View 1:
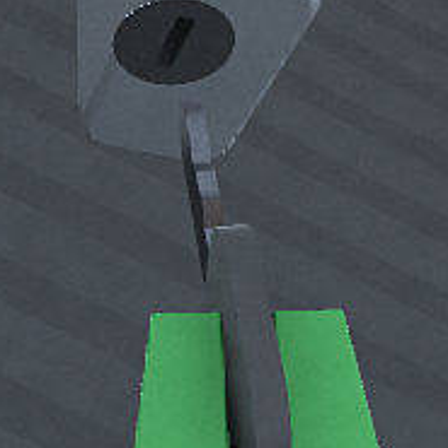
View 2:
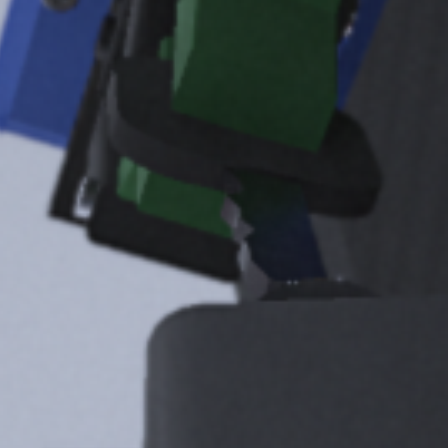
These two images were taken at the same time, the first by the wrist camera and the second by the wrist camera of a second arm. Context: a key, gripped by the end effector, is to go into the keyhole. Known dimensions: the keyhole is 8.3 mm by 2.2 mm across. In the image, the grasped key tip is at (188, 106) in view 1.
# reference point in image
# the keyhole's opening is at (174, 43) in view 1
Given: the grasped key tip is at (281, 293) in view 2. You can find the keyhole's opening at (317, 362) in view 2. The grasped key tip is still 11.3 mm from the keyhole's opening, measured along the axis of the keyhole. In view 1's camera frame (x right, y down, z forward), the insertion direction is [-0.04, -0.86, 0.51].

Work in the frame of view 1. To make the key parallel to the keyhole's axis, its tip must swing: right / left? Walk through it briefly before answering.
Tip at (188, 106)
30 mm back along its center line: (230, 333)
If it were straight, that would be at (208, 340)
The difference has a component of 22.4 px right
At about 10.34 px/mm, that's 22.4 / 10.34 = 2.2 mm
Its tail end leans asin(2.2 / 30) = 4° that way, so its tip points left
Answer: right
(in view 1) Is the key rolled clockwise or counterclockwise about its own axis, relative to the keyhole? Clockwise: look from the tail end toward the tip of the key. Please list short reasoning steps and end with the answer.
Across its tip, its midline runs from (179, 106) to (197, 105)
Matched to the keyhole, that would run from (180, 104) to (196, 107)
So it's rolled about 18° counterclockwise
Answer: counterclockwise
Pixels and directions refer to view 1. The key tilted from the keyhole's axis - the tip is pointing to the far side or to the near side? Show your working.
Tip at (188, 106)
30 mm back along its center line: (230, 333)
If it were straight, that would be at (208, 340)
The difference has a component of 4.3 px to the near side
At about 5.24 px/mm, that's 4.3 / 5.24 = 0.8 mm
Its tail end leans asin(0.8 / 30) = 2° that way, so its tip points to the far side
Answer: far side
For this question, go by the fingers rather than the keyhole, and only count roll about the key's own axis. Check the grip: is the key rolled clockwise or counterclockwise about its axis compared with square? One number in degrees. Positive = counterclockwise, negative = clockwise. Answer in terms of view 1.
-2
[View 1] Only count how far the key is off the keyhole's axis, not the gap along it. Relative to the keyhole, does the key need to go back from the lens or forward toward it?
Back from the lens, 1.9 mm.
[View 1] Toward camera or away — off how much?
1.9 mm toward the camera.
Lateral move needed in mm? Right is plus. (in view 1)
-1.1 mm
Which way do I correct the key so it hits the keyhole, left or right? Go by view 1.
left
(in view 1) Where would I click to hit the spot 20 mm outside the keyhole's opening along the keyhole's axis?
(184, 180)
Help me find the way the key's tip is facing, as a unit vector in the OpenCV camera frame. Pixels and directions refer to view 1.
[-0.11, -0.84, 0.54]
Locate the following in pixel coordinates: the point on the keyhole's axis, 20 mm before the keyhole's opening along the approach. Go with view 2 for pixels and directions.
(301, 241)
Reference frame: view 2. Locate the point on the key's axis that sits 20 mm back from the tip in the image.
(257, 198)
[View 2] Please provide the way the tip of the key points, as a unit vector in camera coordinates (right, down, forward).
[0.09, 0.52, -0.85]
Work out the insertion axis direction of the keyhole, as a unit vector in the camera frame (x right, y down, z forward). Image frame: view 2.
[0.04, 0.57, -0.82]
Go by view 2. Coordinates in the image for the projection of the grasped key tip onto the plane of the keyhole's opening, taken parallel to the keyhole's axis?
(288, 365)
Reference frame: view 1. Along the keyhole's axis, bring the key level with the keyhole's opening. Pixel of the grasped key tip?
(182, 30)
